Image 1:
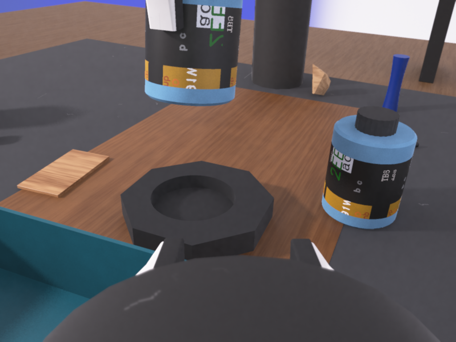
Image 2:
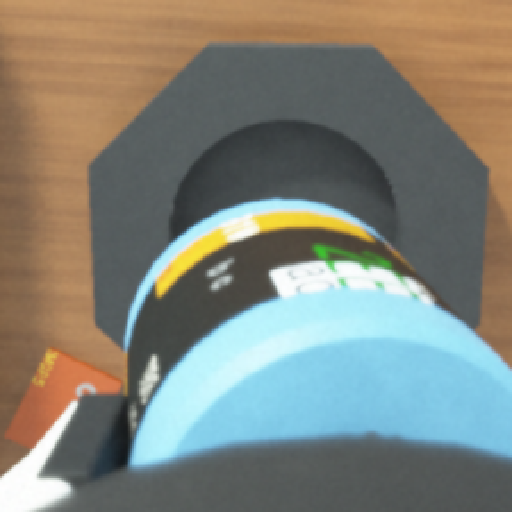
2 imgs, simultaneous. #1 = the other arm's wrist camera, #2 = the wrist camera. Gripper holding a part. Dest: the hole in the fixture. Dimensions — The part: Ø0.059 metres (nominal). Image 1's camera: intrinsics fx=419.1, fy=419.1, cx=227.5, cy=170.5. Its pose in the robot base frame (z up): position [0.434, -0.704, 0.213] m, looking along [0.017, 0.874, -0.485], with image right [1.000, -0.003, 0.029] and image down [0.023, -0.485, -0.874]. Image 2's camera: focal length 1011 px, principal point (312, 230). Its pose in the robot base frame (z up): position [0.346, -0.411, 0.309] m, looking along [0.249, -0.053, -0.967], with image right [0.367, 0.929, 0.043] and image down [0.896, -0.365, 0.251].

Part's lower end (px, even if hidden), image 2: (276, 343)
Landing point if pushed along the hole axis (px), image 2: (273, 238)
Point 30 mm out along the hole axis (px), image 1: (192, 161)
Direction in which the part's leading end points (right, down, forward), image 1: [-0.08, 0.93, 0.37]
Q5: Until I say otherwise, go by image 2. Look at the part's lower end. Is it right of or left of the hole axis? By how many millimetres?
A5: Left, 3 mm
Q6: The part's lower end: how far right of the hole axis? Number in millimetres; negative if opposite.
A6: -3
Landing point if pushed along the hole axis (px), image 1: (191, 198)
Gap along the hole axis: 80 mm
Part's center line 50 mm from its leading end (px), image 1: (193, 16)
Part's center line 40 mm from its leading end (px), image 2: (313, 431)
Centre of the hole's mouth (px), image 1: (193, 196)
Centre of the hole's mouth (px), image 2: (286, 236)
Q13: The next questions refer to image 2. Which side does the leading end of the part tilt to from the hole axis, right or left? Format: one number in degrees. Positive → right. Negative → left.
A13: -8.0
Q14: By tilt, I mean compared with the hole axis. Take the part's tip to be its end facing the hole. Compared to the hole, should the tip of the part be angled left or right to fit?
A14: Right.
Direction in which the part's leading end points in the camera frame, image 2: [-0.18, -0.25, 0.95]
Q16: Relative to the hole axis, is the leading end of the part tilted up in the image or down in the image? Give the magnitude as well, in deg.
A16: 0.0 degrees
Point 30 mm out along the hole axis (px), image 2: (288, 268)
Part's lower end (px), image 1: (190, 96)
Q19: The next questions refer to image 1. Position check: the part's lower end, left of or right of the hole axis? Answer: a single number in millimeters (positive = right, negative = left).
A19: -1
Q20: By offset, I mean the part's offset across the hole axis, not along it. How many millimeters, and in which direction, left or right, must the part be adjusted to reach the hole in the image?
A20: 1 mm, right
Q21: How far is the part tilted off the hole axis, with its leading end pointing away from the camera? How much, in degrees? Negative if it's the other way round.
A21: -7.2
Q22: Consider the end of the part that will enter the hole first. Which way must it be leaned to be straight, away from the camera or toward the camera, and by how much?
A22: Away from the camera, 7.2°
